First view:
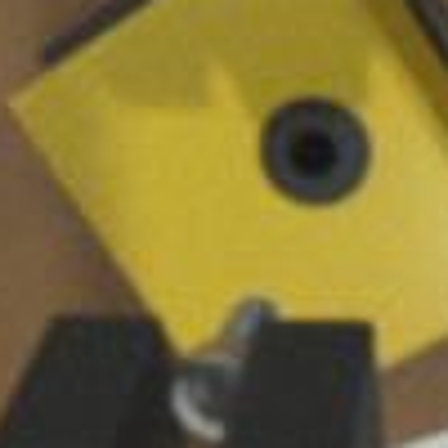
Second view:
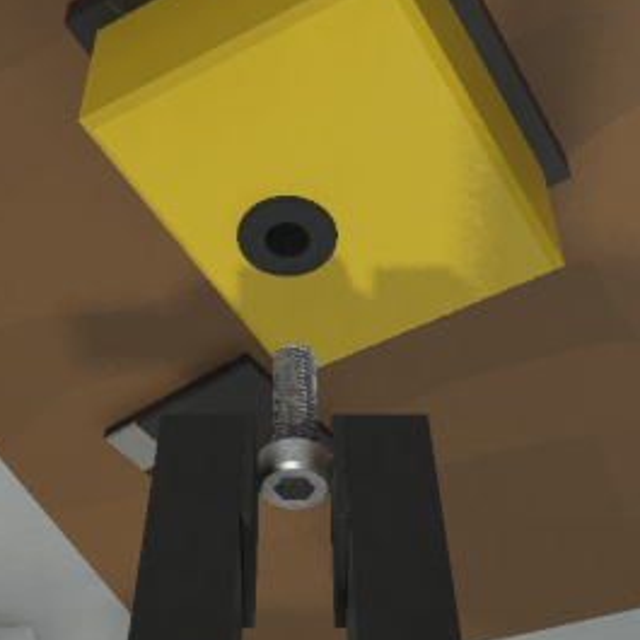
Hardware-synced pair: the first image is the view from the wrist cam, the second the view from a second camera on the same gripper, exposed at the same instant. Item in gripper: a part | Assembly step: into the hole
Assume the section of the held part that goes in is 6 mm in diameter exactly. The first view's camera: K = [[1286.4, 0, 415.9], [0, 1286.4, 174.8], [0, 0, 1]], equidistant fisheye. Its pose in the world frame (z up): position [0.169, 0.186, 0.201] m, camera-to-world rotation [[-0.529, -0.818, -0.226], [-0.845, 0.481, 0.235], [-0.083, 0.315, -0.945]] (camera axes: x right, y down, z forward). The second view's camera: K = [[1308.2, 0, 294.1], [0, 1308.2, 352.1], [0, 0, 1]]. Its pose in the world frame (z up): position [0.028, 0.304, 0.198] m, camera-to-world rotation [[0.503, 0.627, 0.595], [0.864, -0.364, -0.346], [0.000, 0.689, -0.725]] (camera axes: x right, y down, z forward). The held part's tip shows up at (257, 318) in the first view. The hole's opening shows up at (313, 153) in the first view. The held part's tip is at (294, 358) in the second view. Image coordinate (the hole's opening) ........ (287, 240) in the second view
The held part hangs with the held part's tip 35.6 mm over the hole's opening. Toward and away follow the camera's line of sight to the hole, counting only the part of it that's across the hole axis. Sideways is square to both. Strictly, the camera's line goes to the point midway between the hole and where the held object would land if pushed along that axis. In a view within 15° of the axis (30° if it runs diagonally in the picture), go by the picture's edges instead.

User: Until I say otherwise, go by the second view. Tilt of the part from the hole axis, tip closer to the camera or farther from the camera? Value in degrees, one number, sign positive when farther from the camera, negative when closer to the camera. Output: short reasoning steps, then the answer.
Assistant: If it were straight, the part would be seen about 44° from end-on
It's seen about 47° from end-on
Its rear end leans 47 - 44 = 3° farther from the camera, so its tip points closer to the camera
=> -3
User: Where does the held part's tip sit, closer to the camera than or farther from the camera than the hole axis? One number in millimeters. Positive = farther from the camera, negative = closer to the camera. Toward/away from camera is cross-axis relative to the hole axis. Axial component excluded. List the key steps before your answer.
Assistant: The second view: tip at (294, 358), hole at (287, 240)
The first view: tip at (257, 318), hole at (313, 153)
Let g be the gap along the axis, d the offset away from the second view's camera, and s the offset to the right in the second view
s ≈ 1.2 mm
In the second view it looks 15.7 mm out along the axis: 0.62 g + 0.78 d = 15.7
In the first view it looks 19.4 mm out along the axis: 0.34 g - 0.82 d + 0.46 s = 19.4
Solving: g = 35.6 mm, d = -8.2 mm
=> -8.2
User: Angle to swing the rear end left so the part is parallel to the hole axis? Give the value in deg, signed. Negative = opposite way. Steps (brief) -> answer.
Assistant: Tip at (294, 358)
20 mm back along its center line: (294, 476)
If it were straight, that would be at (294, 470)
The difference has a component of 0.3 px left
At about 8.11 px/mm, that's 0.3 / 8.11 = 0.0 mm
Its rear end leans asin(0.0 / 20) = 0° that way
=> 0
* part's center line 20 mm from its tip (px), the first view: (217, 391)
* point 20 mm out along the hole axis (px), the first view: (287, 203)
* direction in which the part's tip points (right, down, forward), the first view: [0.08, -0.26, 0.96]
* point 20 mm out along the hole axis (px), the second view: (286, 325)
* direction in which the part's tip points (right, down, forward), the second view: [0.00, -0.73, 0.68]
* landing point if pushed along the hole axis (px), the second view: (294, 197)
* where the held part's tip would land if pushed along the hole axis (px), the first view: (308, 211)
